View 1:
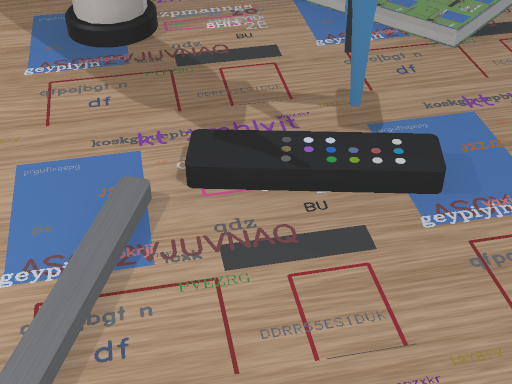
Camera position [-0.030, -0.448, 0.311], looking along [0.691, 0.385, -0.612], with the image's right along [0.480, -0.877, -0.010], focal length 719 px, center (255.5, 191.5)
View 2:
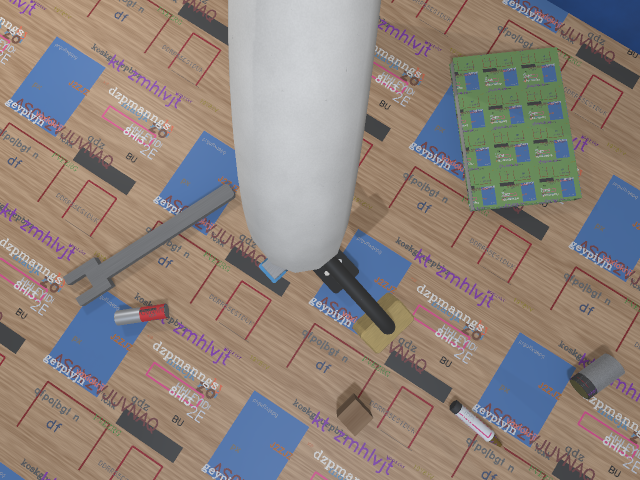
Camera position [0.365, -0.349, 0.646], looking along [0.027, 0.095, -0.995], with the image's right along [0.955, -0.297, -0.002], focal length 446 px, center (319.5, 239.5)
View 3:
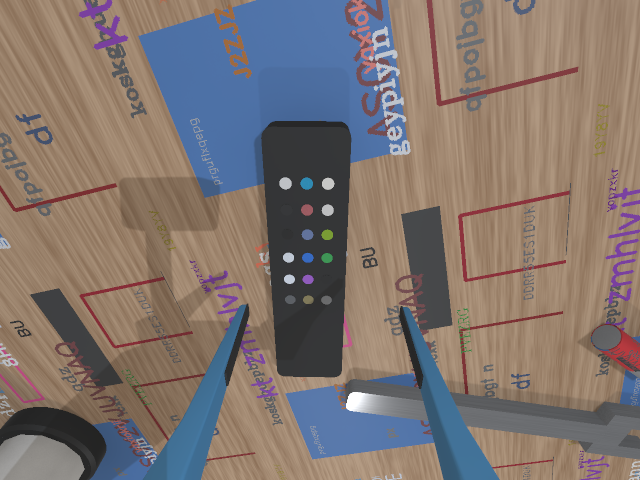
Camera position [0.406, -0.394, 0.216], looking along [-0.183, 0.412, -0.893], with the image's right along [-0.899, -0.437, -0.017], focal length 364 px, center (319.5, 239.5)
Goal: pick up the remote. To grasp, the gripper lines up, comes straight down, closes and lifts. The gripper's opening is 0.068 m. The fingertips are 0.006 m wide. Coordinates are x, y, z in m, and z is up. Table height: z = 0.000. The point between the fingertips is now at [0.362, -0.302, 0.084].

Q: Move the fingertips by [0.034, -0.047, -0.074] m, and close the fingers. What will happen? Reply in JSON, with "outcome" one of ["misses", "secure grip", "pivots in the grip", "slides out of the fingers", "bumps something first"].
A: {"outcome": "secure grip"}

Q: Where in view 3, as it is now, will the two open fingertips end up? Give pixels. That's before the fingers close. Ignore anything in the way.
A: [247, 146] and [368, 147]
